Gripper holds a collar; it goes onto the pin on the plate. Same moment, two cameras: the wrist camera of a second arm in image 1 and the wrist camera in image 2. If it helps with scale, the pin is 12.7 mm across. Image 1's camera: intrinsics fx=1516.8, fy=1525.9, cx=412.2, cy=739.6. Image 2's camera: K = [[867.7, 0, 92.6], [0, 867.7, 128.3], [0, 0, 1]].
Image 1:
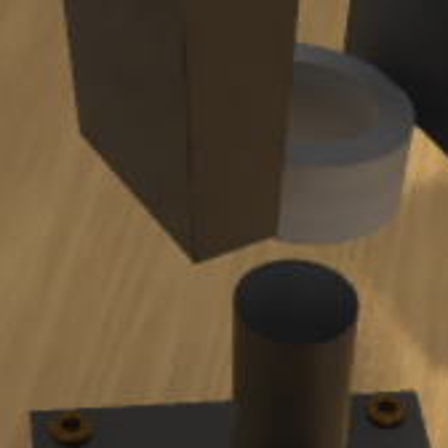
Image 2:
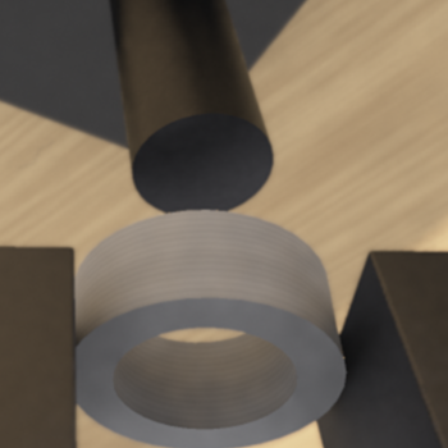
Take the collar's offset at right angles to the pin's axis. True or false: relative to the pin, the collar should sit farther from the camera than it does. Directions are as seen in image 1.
False
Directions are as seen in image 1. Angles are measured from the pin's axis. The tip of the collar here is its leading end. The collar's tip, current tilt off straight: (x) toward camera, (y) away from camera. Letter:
x
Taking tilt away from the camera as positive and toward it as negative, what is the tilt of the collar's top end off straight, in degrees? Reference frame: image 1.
+5°
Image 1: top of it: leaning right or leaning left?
right
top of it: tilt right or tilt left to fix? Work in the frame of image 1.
left
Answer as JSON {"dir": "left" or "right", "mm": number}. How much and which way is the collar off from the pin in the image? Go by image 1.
{"dir": "left", "mm": 1}
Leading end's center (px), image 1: (294,181)
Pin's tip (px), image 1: (296,301)
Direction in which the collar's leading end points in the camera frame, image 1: [-0.17, 0.61, 0.78]
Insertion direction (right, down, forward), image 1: [-0.11, 0.55, 0.83]
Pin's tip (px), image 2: (202,168)
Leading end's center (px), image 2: (199,293)
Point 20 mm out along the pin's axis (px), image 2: (245,361)
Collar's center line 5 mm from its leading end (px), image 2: (202,346)
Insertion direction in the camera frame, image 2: [-0.06, -0.65, 0.76]
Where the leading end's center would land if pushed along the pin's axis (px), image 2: (180,196)
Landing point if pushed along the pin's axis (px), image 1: (289,275)
